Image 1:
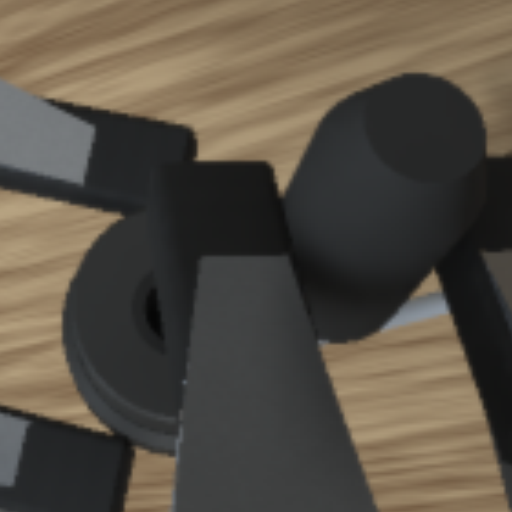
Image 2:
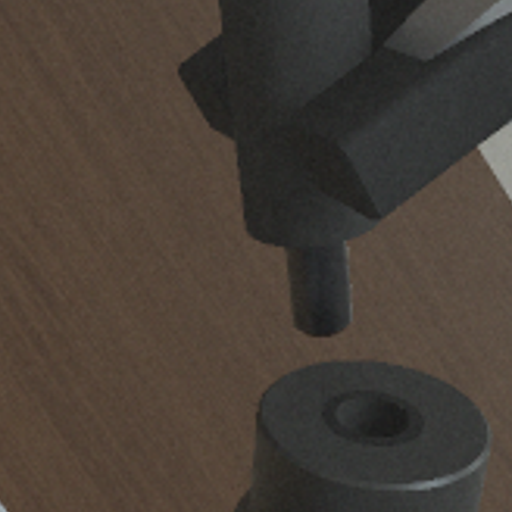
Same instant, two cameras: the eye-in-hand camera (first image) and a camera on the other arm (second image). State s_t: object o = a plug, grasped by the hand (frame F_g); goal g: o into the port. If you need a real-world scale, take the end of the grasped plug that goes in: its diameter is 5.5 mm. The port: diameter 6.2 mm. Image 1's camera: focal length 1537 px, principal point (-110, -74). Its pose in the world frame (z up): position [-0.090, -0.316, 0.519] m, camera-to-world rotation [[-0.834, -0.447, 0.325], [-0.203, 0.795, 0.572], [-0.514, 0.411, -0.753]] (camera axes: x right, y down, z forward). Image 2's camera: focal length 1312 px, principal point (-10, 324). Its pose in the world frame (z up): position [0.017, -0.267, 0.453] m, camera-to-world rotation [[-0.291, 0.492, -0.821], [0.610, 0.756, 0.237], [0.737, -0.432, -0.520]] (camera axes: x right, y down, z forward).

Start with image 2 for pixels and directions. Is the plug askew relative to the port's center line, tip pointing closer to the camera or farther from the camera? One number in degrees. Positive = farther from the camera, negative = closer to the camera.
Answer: -1

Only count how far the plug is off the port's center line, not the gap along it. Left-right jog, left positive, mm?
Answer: -5.2 mm

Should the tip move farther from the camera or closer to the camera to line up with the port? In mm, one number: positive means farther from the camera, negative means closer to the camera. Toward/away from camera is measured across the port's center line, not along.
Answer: -9.4

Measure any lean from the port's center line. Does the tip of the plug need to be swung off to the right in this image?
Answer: No.

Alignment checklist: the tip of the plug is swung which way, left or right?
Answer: right
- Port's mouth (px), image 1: (179, 309)
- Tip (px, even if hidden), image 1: (303, 309)
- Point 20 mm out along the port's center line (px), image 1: (183, 271)
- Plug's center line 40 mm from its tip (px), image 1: (419, 134)
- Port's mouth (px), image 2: (372, 417)
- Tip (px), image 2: (323, 327)
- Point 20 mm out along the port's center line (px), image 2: (401, 209)
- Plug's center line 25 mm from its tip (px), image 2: (299, 67)
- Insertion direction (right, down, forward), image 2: [0.03, 0.86, 0.51]
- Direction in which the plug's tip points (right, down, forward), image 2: [0.19, 0.88, 0.43]
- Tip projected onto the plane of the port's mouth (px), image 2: (320, 354)
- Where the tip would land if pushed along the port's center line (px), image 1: (300, 313)
